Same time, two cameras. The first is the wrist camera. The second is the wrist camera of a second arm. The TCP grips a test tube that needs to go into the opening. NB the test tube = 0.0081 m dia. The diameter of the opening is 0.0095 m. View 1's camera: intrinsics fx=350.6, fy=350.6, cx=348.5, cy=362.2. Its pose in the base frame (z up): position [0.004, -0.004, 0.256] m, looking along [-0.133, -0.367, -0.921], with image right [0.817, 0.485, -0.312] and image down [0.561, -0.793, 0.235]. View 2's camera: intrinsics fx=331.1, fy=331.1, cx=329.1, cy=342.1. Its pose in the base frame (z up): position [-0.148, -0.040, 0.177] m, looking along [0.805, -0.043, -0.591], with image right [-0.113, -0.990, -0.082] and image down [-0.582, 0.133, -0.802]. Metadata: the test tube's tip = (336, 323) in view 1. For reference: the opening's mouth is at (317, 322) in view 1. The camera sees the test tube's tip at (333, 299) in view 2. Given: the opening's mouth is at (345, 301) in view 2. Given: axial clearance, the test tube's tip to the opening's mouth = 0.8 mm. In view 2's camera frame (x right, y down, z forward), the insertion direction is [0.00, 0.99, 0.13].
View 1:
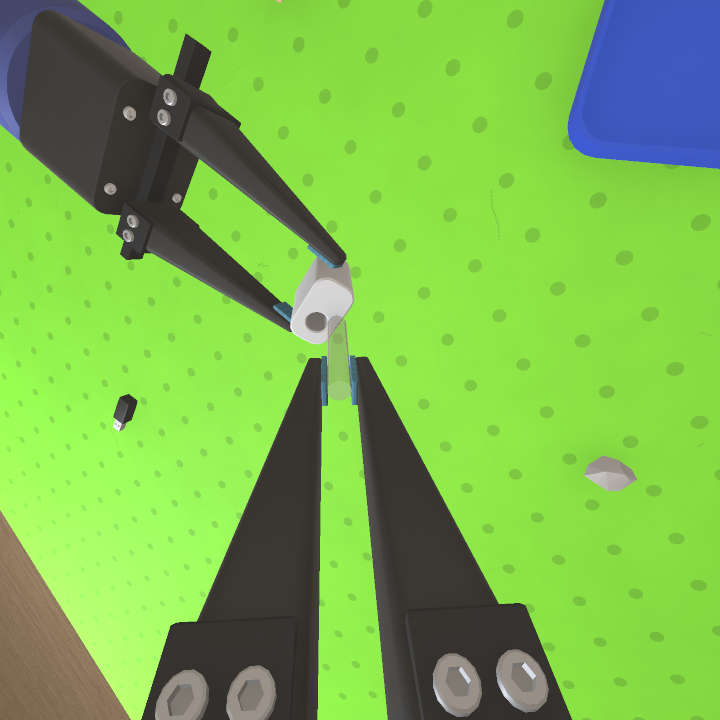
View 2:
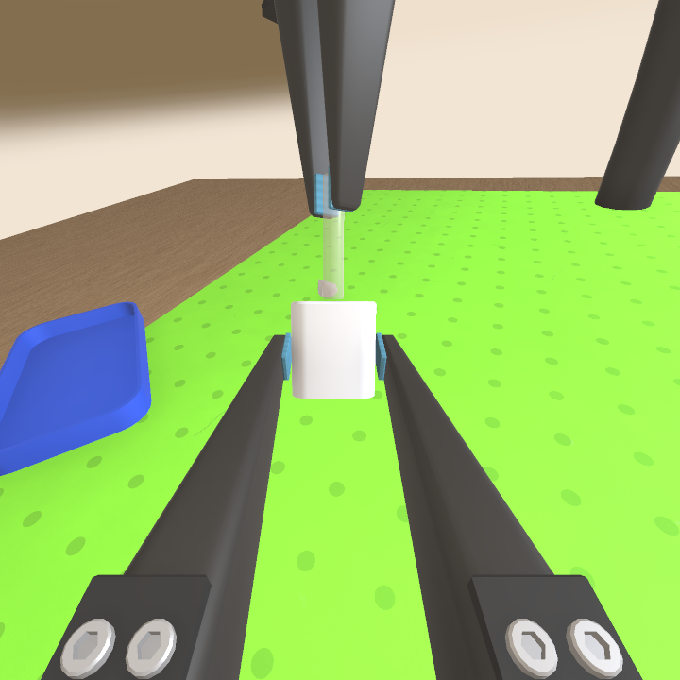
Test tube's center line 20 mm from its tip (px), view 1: (337, 347)
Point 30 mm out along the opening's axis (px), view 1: (315, 361)
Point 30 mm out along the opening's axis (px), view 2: (346, 220)
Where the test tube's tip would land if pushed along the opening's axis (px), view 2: (333, 301)
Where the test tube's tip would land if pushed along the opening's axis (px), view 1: (336, 322)
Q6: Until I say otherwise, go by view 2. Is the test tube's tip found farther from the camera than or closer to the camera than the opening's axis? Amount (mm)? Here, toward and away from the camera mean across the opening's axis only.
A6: 7.2 mm farther
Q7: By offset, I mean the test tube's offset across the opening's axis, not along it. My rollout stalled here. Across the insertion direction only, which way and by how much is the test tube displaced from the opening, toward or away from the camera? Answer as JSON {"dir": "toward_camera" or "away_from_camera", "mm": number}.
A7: {"dir": "away_from_camera", "mm": 7.2}
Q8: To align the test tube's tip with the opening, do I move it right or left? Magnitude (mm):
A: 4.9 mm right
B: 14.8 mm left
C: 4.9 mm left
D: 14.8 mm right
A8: A
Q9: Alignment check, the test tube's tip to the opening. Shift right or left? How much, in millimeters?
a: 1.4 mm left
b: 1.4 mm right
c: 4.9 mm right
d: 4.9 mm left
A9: c
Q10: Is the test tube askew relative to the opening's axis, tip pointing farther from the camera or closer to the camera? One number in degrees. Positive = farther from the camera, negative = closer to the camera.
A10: 0.1
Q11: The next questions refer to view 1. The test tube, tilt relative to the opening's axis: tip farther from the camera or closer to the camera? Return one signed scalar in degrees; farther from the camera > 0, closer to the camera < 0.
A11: 0.0
